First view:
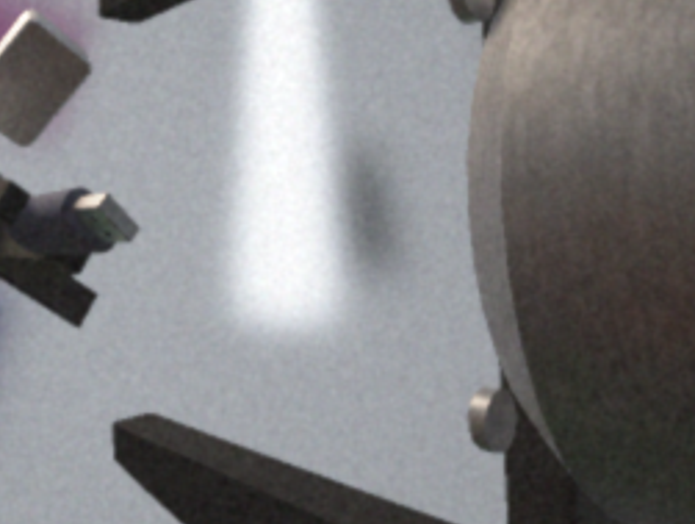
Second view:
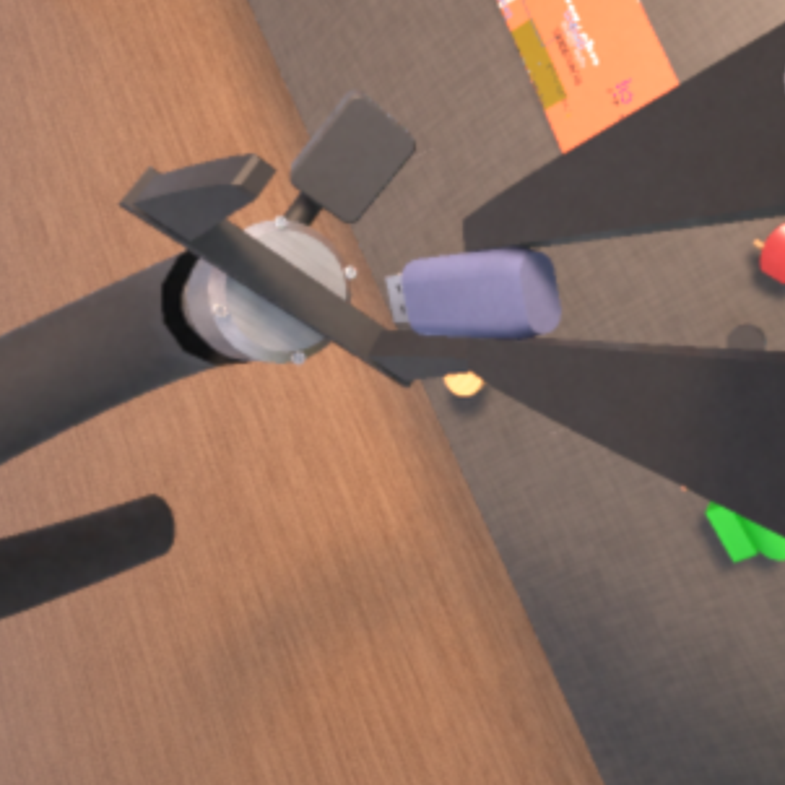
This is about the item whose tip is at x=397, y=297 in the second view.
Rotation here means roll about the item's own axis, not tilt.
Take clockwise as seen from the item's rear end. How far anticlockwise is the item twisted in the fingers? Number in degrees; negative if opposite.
+10.0
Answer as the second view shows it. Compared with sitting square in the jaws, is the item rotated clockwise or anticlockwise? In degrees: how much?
Anticlockwise, 10.0 degrees
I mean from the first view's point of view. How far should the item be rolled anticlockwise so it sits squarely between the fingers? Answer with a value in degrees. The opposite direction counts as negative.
+10.0
